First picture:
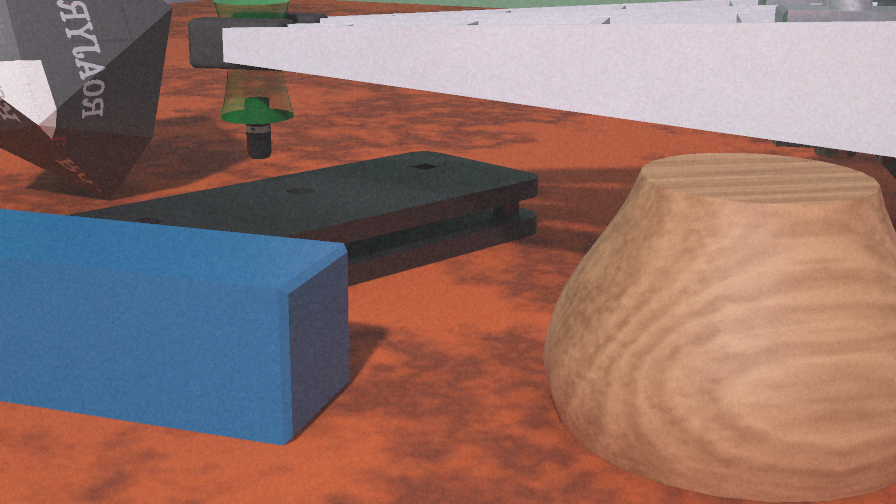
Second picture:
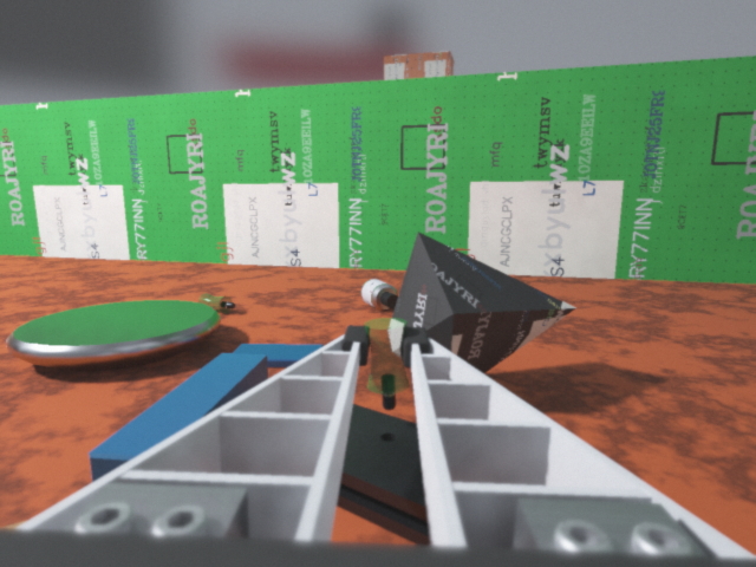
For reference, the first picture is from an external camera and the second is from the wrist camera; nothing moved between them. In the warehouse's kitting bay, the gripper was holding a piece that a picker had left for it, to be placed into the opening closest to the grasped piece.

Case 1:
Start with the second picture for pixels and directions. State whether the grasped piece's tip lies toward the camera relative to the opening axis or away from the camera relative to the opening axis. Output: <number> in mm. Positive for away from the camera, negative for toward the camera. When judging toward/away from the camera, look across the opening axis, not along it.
7.6
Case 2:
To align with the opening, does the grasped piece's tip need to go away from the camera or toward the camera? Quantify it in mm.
Toward, 7.6 mm
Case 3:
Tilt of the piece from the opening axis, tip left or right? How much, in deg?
Right, 3 degrees
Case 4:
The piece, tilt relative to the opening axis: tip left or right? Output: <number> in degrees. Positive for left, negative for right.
-3
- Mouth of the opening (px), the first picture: x=300, y=190
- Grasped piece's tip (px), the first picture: x=259, y=156
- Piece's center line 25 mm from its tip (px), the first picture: x=252, y=14
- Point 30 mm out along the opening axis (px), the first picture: x=296, y=20
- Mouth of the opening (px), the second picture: x=388, y=437
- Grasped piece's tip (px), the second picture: x=389, y=407
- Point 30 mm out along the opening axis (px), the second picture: x=389, y=340
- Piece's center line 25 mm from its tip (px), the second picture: x=385, y=330
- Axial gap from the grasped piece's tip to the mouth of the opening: 5.8 mm
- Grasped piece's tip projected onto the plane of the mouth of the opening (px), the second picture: x=389, y=424
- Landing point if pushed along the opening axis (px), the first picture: x=261, y=188
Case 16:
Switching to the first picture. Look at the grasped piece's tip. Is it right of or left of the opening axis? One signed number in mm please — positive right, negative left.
-7.1
